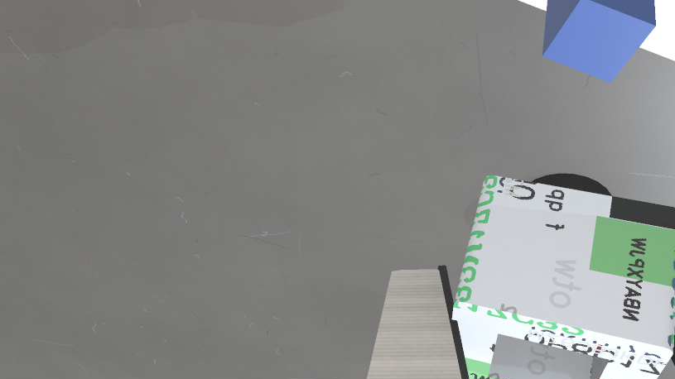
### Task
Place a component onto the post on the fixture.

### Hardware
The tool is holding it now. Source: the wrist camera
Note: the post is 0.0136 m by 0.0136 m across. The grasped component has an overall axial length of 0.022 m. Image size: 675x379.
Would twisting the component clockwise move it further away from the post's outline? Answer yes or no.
No
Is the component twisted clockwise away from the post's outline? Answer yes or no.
No
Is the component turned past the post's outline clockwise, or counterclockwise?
counterclockwise
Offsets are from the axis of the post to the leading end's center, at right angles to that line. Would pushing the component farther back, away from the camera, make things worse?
Yes
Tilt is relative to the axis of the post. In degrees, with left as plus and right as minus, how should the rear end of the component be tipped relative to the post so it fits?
-5°
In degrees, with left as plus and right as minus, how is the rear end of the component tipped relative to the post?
+5°
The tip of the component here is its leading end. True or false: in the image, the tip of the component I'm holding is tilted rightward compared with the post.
True
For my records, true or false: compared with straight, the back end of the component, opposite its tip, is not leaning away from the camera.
False
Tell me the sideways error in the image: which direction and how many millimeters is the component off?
Left, 4 mm
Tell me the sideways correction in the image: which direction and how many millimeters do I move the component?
Right, 4 mm
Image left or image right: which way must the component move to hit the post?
Image right
